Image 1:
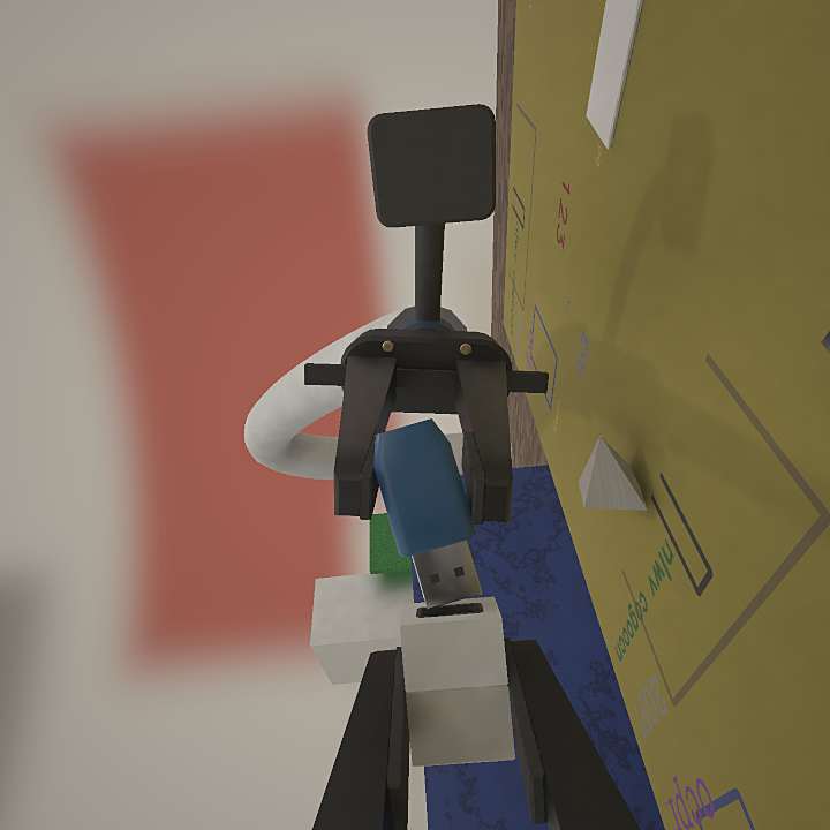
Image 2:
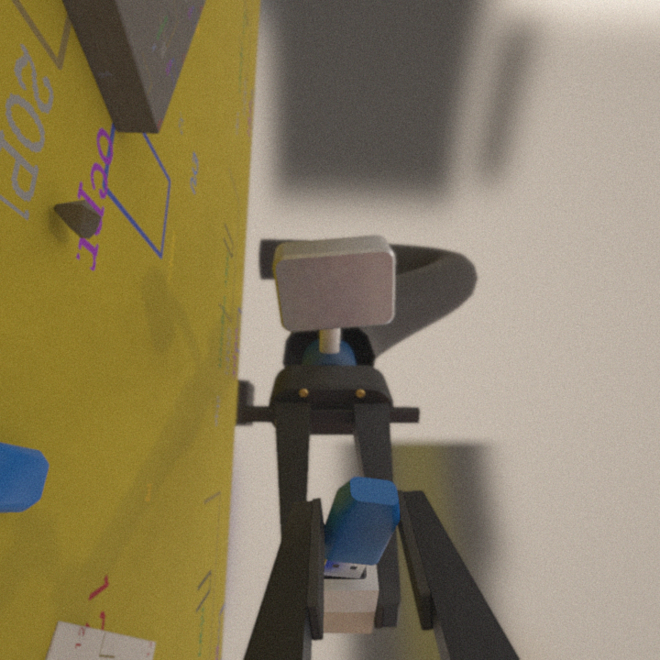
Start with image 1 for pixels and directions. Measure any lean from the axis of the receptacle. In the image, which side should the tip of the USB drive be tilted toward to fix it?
Left
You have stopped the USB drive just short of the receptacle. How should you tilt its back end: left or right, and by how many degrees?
Right, 11°
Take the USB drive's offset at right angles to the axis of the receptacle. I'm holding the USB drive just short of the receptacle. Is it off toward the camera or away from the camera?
It's off away from the camera.
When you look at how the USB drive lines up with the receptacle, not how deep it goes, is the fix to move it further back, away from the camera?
No
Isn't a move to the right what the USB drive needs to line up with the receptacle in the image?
No
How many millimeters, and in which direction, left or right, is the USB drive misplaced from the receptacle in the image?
1.3 mm, right
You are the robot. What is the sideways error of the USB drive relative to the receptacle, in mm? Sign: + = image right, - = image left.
+1.3 mm
